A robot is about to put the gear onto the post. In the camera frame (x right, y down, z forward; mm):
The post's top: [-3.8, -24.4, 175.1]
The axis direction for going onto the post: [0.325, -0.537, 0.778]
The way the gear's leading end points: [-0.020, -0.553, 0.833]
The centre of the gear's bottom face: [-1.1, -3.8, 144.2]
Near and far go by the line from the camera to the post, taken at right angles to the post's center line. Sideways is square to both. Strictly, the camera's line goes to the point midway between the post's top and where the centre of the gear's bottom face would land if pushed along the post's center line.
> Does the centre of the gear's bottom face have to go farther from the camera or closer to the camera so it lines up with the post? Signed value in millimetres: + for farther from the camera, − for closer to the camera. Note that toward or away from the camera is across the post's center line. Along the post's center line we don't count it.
8.1

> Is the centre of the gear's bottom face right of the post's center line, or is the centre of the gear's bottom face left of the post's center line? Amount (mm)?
Right, 12.2 mm

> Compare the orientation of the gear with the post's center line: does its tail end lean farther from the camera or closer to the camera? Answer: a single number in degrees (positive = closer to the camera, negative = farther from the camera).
12

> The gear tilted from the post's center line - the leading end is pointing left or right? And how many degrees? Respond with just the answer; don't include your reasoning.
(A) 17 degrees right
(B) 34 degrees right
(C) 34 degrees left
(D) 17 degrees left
D
